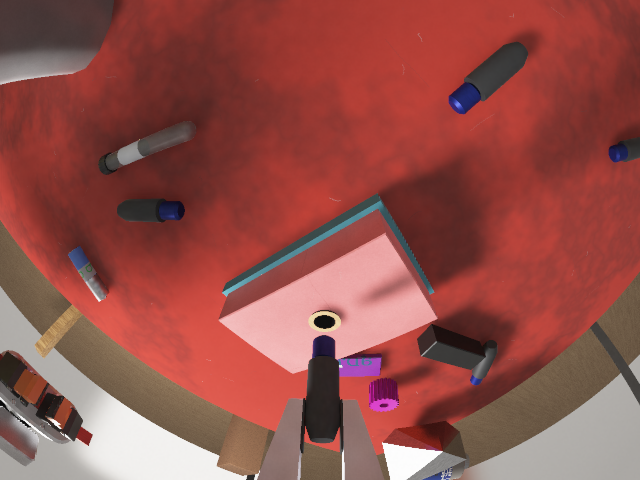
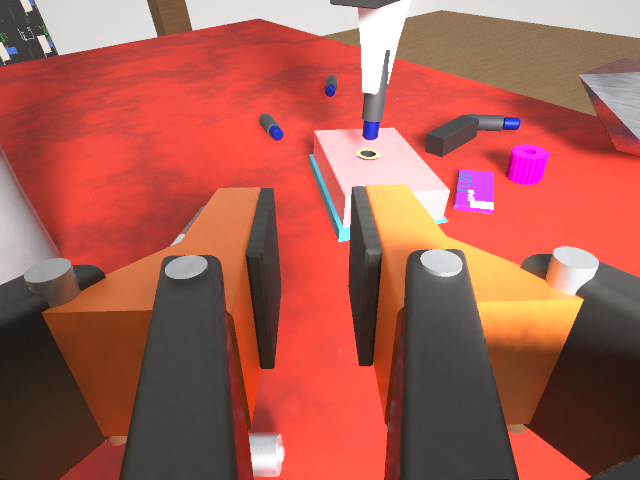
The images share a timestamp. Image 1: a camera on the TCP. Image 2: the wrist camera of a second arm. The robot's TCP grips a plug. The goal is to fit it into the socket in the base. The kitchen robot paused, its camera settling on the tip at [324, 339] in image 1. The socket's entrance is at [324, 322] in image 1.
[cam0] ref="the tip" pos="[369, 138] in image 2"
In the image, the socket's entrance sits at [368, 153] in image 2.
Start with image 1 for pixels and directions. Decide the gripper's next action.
It's lined up and straight, so slide it straight in.
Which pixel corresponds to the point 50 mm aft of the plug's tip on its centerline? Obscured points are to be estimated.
[322, 439]
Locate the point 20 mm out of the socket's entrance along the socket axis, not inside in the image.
[323, 354]
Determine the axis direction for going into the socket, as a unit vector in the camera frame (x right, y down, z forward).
[0.01, -0.53, 0.85]
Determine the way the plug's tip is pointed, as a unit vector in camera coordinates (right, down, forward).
[0.01, -0.53, 0.85]
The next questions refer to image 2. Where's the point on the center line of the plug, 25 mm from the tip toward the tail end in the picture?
[374, 101]
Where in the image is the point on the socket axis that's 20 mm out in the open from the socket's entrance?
[371, 126]
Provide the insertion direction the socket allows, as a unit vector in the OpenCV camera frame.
[-0.04, 0.80, 0.60]
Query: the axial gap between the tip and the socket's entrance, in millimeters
11.3 mm
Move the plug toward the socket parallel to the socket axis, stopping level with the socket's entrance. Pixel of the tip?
[367, 153]
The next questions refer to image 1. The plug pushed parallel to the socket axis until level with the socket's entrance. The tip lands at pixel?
[324, 321]
